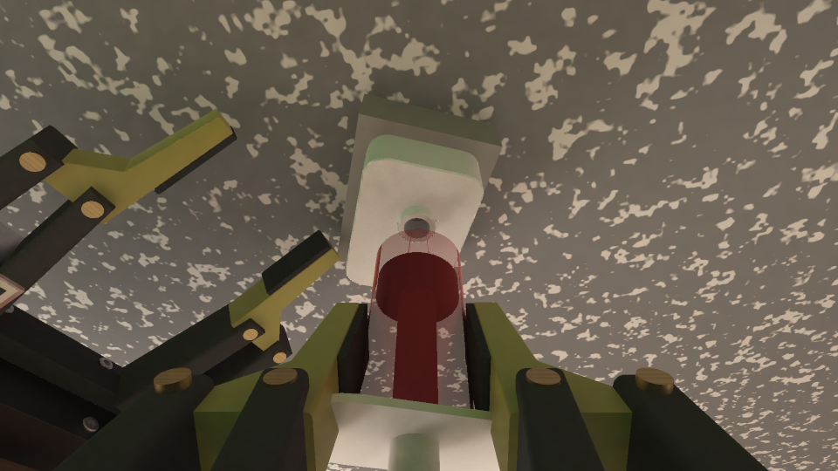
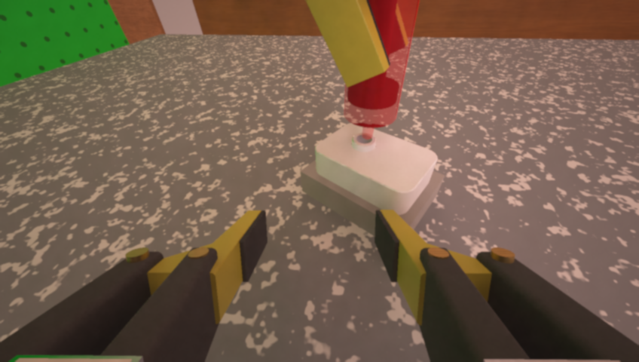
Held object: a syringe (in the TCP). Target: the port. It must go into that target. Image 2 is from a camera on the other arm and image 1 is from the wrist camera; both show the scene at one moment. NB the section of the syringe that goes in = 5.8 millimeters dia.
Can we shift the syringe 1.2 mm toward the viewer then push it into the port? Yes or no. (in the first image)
Yes. It's already straight, so go ahead.

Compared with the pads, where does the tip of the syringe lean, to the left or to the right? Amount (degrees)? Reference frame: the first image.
right, 0.3°
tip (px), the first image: (418, 234)
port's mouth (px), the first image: (416, 228)
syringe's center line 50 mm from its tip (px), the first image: (415, 396)
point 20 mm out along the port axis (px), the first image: (415, 278)
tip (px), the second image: (367, 136)
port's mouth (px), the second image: (364, 139)
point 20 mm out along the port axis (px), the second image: (368, 98)
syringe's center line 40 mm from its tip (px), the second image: (378, 41)
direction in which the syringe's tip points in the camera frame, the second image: [0.03, 0.75, 0.66]
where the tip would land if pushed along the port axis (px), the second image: (366, 139)
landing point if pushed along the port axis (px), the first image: (418, 231)
